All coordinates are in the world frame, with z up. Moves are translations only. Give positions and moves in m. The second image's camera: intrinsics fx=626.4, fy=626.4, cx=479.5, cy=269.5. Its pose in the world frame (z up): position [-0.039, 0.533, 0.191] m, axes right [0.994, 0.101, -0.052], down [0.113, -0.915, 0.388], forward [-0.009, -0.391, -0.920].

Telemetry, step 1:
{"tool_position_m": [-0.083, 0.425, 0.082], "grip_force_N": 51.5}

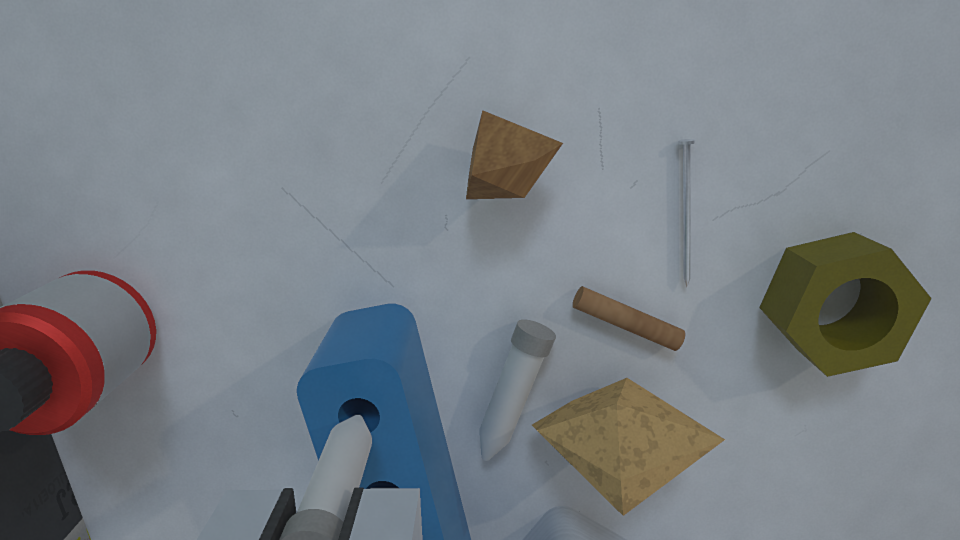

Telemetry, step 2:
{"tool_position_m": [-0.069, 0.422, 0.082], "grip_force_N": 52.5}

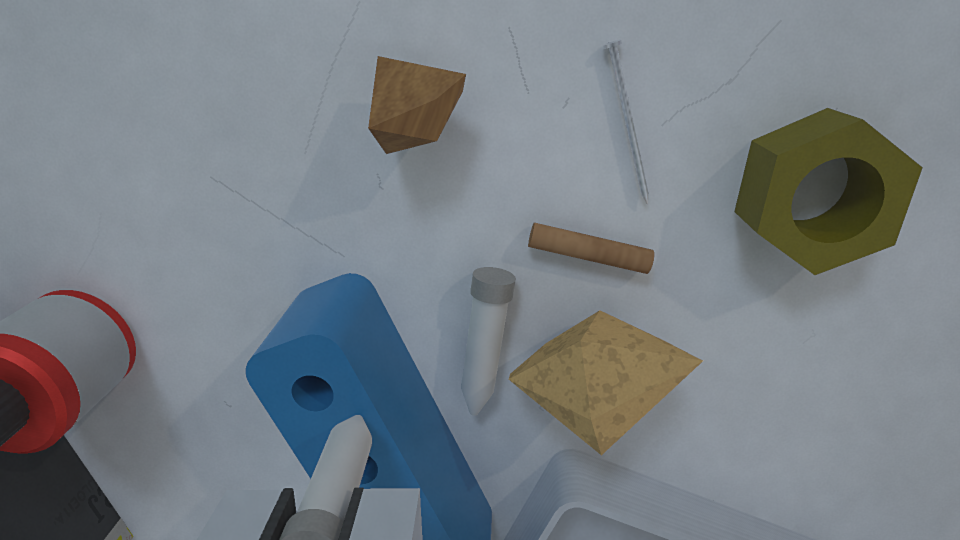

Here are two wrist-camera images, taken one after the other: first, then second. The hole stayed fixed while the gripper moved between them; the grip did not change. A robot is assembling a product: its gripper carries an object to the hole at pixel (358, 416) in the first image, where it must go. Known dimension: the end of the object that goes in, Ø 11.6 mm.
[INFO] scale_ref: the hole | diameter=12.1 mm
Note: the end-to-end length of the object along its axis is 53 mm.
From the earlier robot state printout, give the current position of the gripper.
[-0.069, 0.422, 0.082]
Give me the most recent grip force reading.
52.5 N
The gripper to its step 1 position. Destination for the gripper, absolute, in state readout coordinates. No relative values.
[-0.083, 0.425, 0.082]
